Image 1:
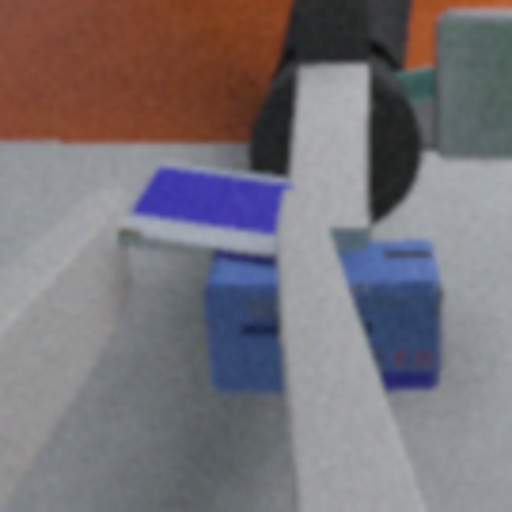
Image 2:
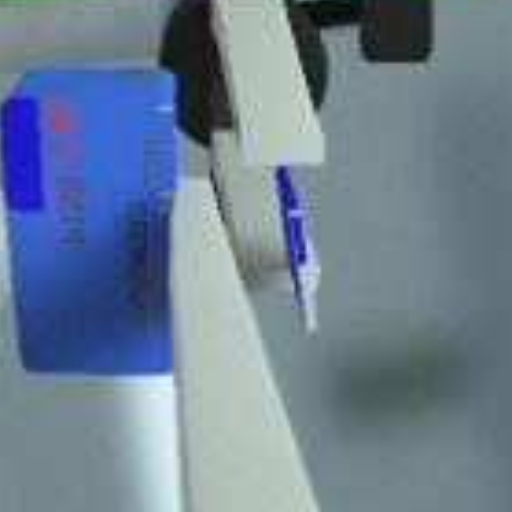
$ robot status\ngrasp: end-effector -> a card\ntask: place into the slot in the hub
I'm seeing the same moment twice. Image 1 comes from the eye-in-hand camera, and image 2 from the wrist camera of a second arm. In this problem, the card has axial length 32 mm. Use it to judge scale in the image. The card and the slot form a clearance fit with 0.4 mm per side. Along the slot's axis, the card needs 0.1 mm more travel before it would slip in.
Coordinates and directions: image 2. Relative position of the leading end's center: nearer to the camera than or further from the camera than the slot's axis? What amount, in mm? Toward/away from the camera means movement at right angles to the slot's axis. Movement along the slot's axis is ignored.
Further, 15.2 mm

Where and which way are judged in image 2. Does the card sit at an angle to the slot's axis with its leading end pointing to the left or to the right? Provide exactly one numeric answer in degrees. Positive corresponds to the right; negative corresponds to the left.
0

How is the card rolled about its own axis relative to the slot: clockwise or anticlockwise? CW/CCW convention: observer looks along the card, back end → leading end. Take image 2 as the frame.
Clockwise

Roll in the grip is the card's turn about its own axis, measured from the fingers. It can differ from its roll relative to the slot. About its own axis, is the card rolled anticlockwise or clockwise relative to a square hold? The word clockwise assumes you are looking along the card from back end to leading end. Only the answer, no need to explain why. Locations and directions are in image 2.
Clockwise

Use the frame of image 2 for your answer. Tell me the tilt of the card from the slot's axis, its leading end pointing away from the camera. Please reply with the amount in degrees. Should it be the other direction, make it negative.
0

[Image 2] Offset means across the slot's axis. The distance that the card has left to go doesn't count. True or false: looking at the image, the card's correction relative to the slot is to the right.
False

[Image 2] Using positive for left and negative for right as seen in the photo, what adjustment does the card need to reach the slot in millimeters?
+30.2 mm
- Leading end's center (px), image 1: [227, 176]
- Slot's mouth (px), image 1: [306, 329]
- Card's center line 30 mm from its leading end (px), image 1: [201, 245]
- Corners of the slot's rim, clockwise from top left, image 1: [240, 323], [372, 322], [372, 335], [241, 336]
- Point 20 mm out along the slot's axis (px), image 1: [301, 387]
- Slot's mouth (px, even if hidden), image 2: [124, 211]
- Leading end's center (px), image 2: [304, 275]
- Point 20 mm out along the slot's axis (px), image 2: [131, 172]
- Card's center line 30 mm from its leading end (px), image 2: [285, 211]
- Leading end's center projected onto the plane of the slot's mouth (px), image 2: [304, 275]
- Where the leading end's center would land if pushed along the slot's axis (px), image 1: [227, 175]
